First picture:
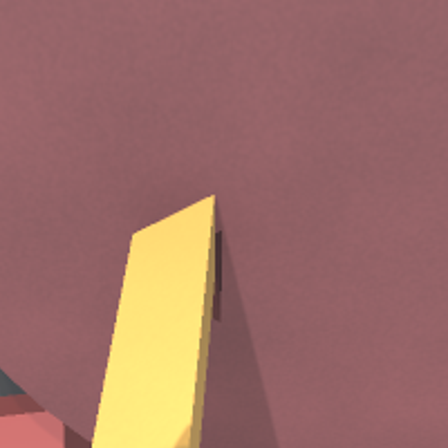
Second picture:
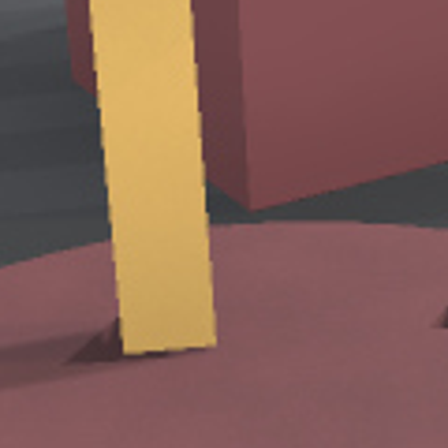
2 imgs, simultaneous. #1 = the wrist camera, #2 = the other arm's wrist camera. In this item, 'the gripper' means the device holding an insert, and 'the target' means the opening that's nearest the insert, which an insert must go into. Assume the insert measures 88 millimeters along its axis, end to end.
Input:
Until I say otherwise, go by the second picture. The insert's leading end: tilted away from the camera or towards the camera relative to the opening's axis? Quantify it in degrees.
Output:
3° towards
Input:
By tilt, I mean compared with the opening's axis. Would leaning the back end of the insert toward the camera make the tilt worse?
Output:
No
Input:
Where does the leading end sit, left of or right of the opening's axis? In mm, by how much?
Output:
7.0 mm right
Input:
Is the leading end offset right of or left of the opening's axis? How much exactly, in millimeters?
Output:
7.0 mm right
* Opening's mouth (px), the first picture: (189, 277)
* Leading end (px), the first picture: (187, 235)
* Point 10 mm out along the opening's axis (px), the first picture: (187, 324)
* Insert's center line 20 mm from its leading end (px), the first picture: (174, 335)
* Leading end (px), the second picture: (168, 338)
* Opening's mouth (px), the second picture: (117, 345)
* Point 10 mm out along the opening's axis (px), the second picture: (111, 280)
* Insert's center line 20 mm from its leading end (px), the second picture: (156, 201)
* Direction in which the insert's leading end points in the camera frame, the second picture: [0.12, 0.91, 0.40]
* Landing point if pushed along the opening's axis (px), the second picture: (168, 341)
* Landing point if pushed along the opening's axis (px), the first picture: (187, 233)
